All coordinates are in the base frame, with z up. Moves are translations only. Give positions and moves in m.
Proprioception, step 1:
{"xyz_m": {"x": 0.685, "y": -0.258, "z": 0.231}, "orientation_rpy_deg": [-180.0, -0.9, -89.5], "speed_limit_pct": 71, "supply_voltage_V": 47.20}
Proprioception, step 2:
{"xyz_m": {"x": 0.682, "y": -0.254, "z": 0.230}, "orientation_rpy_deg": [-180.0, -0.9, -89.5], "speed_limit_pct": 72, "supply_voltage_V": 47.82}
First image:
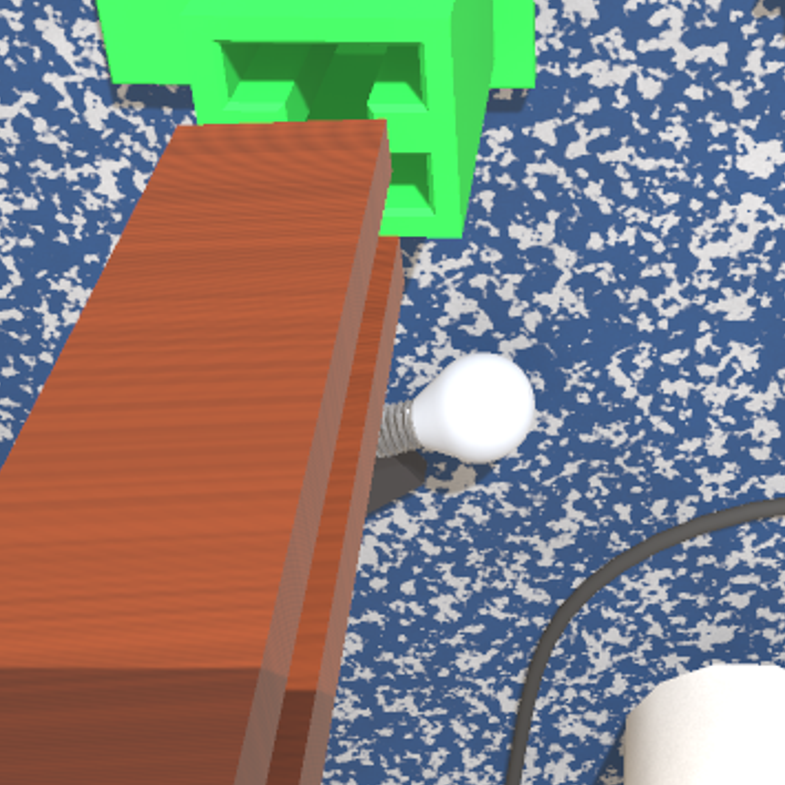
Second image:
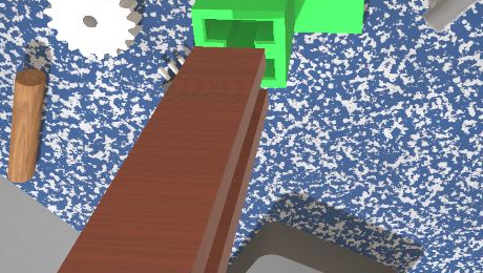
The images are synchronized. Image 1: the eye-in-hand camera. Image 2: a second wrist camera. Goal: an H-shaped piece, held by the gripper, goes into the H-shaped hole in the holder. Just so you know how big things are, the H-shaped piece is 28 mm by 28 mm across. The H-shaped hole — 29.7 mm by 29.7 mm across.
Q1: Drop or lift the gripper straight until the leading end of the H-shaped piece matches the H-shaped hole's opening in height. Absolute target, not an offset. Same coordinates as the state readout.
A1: {"x": 0.682, "y": -0.254, "z": 0.211}
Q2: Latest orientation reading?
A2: [-180.0, -0.9, -89.5]
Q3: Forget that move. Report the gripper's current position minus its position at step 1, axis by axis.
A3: {"x": -0.003, "y": 0.004, "z": -0.001}
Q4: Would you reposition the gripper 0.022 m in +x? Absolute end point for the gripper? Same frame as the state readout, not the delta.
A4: {"x": 0.704, "y": -0.254, "z": 0.230}
